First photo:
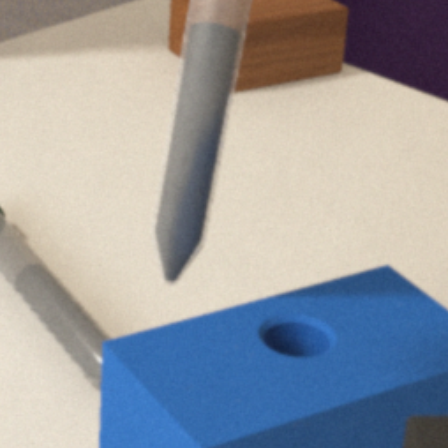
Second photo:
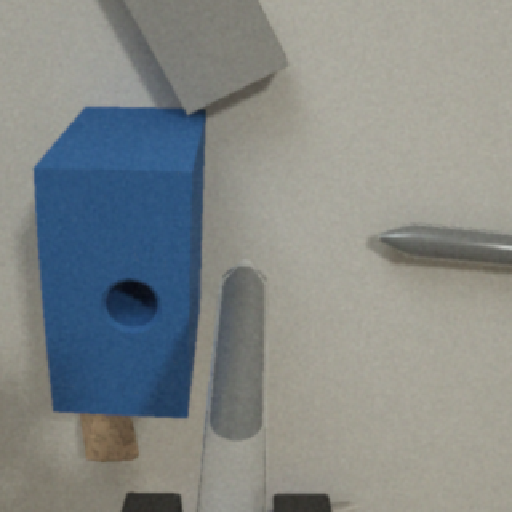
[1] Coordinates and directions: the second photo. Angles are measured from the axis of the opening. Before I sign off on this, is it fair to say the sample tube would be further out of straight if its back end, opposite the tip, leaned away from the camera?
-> Yes
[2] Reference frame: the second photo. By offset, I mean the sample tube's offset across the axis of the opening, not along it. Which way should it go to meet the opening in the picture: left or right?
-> Left
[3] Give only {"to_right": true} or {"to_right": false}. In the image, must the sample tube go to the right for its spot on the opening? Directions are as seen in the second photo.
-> {"to_right": false}
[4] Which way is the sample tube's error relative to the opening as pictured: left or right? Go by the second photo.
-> Right
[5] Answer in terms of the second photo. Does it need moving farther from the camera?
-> Yes.
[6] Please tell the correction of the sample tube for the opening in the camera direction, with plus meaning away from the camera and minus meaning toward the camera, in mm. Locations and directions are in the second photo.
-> +17 mm
